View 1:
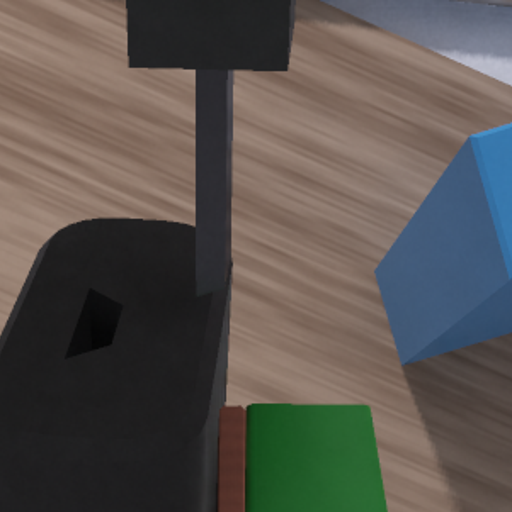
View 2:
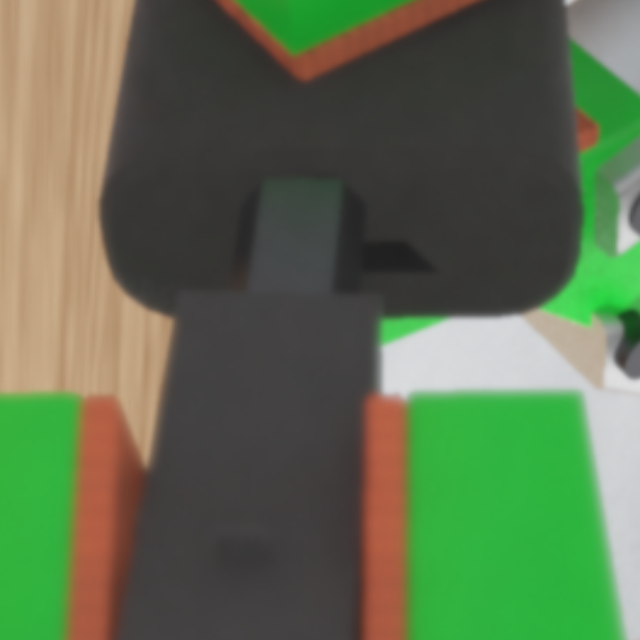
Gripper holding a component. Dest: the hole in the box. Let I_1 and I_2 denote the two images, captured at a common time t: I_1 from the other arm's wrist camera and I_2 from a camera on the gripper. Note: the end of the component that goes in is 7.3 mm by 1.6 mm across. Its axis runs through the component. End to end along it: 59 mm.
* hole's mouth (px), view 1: [97, 323]
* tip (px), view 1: [214, 273]
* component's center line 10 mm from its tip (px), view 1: [216, 100]
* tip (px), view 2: [303, 189]
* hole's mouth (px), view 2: [365, 257]
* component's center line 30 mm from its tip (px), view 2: [253, 601]
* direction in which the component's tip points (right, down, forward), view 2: [0.06, -0.82, 0.57]
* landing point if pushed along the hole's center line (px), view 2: [305, 167]
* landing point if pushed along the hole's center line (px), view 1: [213, 305]

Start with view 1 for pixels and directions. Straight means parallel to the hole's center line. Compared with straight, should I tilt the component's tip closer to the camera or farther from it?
Farther from the camera.

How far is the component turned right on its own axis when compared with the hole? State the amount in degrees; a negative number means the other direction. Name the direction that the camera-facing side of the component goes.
-0.3

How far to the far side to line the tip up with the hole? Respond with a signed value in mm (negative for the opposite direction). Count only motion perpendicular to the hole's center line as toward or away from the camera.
-3

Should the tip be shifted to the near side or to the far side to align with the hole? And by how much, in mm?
near side, 3 mm

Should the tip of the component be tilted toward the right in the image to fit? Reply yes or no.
no

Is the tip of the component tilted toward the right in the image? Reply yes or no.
yes
